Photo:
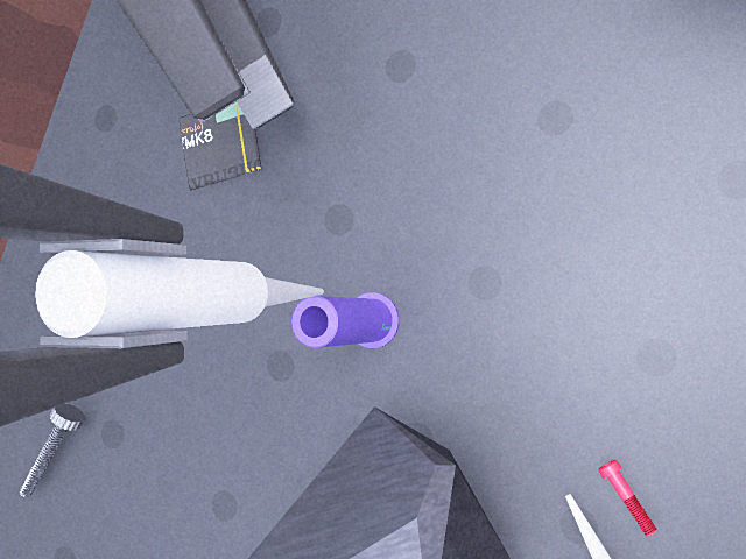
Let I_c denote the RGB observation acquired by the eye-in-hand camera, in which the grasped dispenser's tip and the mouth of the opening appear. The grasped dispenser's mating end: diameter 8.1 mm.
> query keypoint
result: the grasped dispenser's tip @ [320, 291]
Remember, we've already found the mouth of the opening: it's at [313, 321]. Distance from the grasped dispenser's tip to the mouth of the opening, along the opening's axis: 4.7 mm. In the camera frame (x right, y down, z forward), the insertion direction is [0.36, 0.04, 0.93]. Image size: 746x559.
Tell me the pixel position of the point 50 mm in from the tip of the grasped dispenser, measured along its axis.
[222, 292]
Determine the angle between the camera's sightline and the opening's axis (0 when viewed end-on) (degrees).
26°
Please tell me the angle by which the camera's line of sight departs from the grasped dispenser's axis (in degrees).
23°
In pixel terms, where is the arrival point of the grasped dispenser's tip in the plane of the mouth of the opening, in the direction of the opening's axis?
[328, 292]
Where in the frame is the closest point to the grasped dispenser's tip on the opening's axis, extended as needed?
[306, 322]
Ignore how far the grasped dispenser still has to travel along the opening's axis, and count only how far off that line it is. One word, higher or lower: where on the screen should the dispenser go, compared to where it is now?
lower
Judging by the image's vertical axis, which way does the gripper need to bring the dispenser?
Down
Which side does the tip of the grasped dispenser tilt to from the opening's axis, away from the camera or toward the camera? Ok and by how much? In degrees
away, 2°
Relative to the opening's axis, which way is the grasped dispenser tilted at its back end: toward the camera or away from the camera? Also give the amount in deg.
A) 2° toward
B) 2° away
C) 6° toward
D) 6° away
A
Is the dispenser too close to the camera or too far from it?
Too close
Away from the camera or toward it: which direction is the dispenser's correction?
Away from the camera.
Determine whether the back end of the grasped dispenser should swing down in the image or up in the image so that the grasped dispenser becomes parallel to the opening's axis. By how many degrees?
up, 2°
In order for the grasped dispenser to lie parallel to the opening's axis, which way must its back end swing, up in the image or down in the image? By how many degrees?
up, 2°
